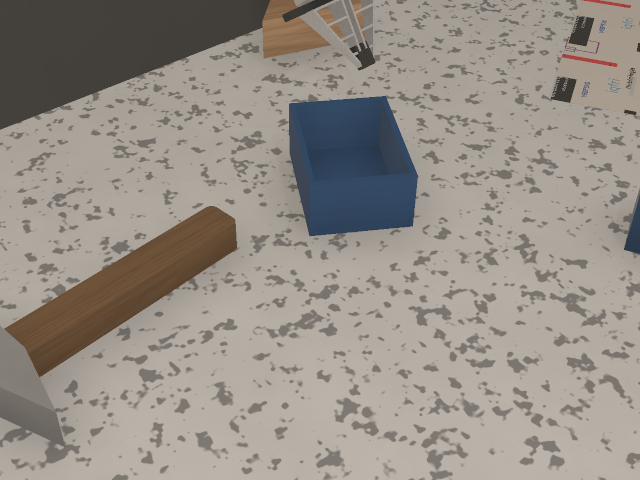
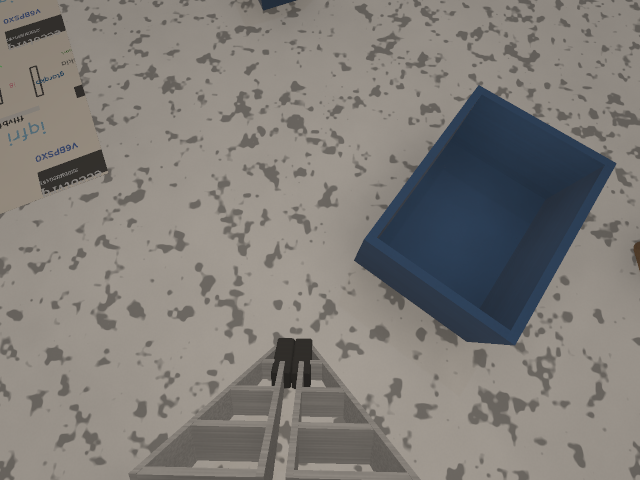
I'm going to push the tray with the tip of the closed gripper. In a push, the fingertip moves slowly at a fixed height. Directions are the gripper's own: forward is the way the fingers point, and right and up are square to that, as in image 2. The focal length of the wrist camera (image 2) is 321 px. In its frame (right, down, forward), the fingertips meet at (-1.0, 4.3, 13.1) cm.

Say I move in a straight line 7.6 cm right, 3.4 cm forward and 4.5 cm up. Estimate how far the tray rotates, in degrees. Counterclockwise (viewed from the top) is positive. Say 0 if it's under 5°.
0

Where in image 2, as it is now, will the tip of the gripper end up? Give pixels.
(468, 217)
